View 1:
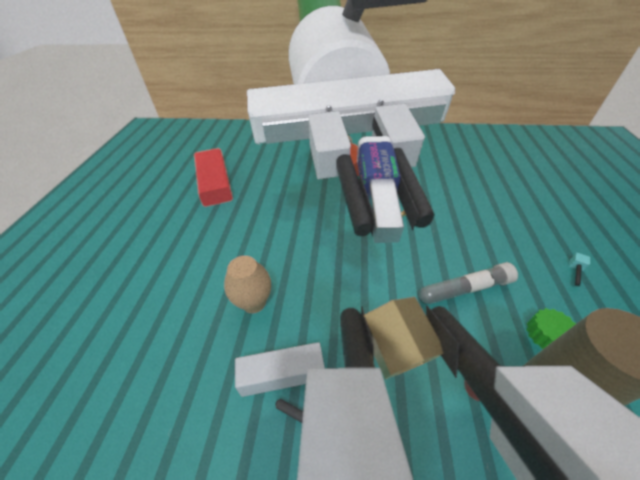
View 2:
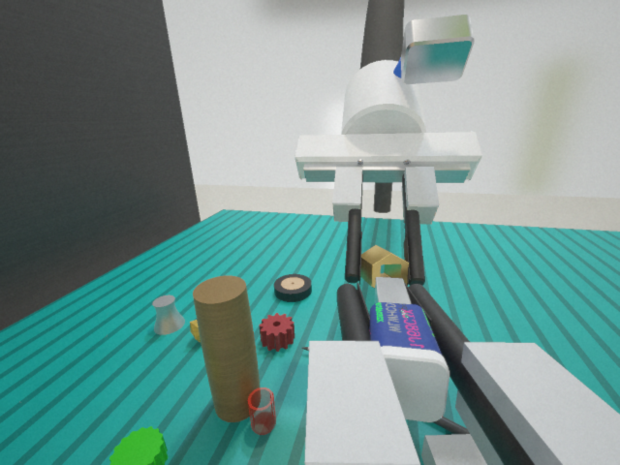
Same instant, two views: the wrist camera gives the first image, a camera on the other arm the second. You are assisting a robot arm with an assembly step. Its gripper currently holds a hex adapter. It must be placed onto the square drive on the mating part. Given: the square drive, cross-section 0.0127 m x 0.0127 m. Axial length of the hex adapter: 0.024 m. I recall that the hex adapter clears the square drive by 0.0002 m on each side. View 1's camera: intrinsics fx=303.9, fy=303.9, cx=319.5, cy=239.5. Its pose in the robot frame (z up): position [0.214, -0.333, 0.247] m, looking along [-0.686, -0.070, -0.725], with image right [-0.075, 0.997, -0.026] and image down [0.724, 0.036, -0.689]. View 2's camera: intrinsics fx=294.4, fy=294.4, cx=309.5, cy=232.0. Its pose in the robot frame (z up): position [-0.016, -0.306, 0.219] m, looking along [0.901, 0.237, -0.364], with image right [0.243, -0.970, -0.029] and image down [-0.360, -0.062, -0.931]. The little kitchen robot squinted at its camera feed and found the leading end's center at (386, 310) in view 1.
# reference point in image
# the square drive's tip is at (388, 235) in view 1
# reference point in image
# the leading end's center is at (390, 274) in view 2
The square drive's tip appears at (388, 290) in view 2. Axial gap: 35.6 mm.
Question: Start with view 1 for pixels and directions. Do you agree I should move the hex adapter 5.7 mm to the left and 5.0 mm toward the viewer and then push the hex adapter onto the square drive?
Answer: Not yet. That move goes the wrong way. Tilt the hex adapter's back end 18° to the left and 9° toward the viewer, pivoting on its leading end. Move the hex adapter 5.7 mm to the right and 5.0 mm toward the viewer. Then guide it straight on.
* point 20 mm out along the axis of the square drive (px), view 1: (394, 271)
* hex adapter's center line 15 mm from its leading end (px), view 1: (403, 344)
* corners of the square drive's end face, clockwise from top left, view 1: (376, 227), (404, 226), (399, 242), (373, 242)
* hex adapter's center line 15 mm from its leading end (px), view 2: (380, 268)
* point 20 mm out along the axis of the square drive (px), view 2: (385, 274)
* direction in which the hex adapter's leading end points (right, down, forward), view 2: [0.17, 0.15, -0.97]
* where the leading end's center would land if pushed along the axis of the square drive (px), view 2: (397, 302)
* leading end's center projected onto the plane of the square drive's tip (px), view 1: (377, 242)

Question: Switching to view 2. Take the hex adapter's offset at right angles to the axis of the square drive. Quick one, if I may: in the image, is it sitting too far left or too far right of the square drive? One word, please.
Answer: right

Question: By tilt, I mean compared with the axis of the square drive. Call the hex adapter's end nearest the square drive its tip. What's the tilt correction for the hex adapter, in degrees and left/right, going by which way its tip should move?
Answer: 20° left

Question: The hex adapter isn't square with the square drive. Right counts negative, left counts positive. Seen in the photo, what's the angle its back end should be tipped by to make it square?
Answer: -20°
